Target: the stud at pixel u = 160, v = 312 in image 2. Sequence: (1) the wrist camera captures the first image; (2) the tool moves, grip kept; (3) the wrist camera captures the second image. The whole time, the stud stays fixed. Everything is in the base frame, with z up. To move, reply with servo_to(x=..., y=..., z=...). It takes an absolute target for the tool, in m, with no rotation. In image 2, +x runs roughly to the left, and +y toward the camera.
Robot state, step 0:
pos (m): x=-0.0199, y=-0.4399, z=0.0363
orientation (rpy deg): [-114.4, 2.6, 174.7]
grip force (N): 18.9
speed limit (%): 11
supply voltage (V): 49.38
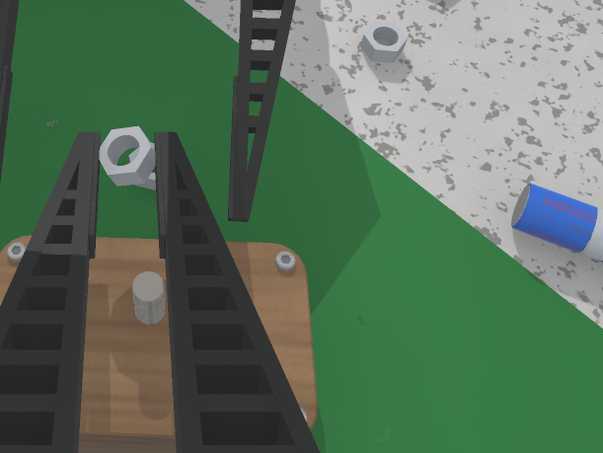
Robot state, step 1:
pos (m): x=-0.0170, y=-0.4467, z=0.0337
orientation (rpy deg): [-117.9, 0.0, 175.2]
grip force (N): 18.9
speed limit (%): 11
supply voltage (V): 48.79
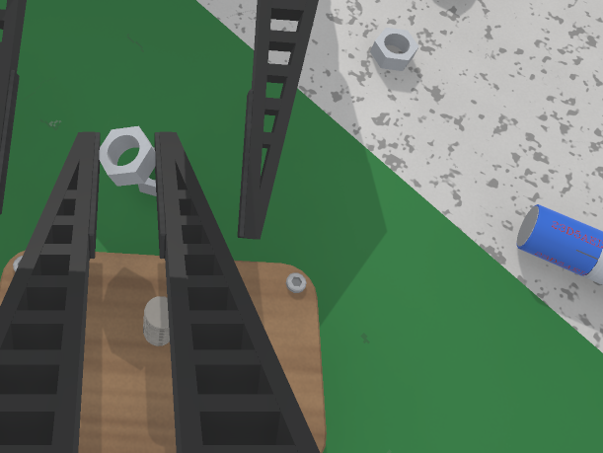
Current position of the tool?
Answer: x=-0.0170, y=-0.4467, z=0.0337
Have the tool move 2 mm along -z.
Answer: servo_to(x=-0.0170, y=-0.4467, z=0.0317)
